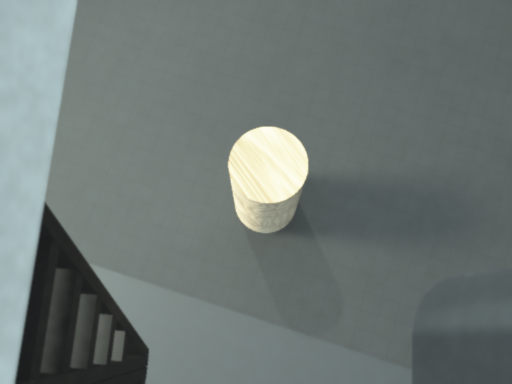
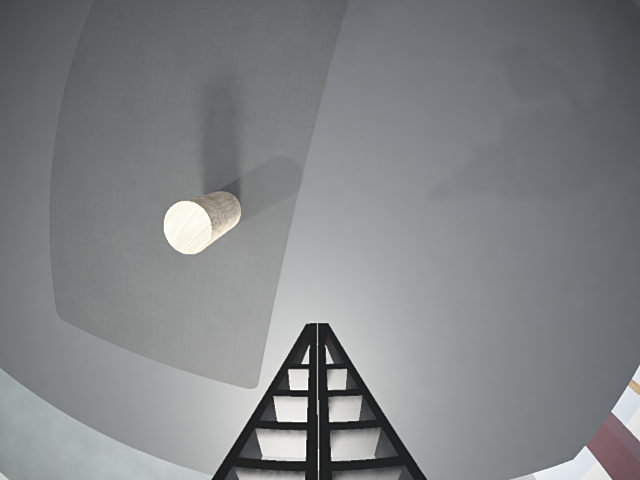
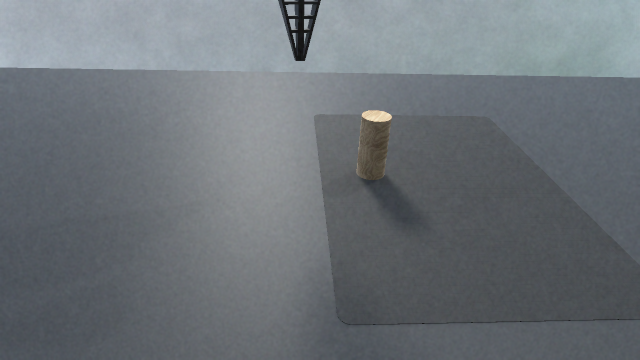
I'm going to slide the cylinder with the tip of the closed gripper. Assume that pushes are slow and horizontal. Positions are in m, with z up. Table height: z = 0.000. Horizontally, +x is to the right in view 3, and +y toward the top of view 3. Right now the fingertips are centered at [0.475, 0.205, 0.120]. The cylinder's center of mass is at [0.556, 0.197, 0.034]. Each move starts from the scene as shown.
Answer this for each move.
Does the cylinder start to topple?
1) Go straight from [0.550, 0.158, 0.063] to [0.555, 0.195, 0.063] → Yes.
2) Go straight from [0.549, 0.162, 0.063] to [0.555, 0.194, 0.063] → Yes.
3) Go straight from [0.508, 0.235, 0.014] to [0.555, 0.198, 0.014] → No.
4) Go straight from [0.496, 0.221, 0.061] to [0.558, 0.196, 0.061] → Yes.
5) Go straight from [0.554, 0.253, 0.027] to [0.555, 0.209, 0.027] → No.
